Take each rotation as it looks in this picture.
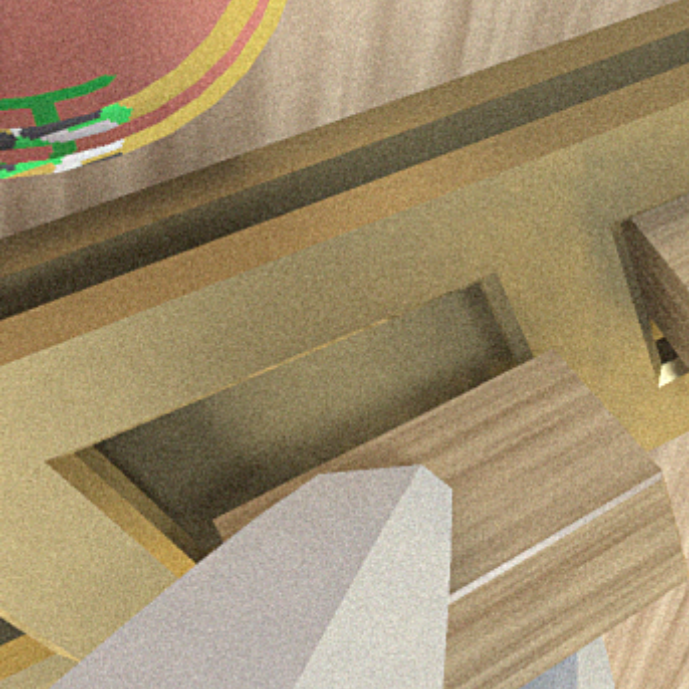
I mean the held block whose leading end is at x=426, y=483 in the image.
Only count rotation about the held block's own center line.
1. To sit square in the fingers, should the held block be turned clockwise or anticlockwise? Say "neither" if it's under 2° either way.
anticlockwise
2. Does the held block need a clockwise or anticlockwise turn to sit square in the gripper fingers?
anticlockwise
